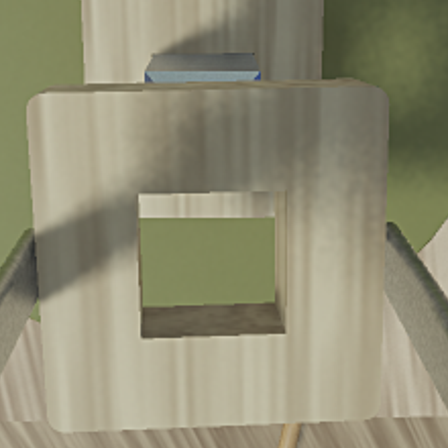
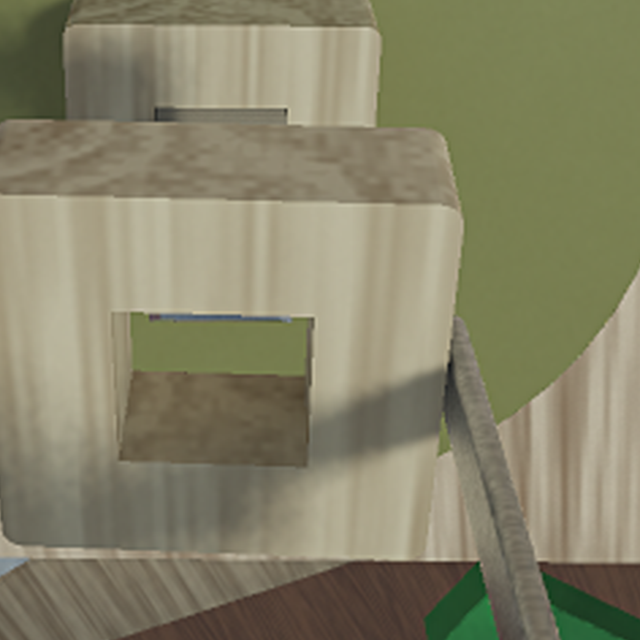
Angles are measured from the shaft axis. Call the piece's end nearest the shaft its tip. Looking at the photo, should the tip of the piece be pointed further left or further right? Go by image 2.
It should be pointed further left.
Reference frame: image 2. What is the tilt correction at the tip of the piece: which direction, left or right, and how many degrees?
Left, 3°
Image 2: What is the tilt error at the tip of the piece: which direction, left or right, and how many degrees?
Right, 3°
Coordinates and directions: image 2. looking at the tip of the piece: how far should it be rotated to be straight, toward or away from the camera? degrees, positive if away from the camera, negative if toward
+3°
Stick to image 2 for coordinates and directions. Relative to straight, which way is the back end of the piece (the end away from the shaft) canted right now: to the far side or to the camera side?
Far side
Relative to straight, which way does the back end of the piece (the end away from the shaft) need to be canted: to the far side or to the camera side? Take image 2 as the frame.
Camera side
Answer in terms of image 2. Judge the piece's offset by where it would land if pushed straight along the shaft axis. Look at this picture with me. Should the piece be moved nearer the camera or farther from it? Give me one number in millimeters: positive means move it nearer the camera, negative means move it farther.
-15.1 mm
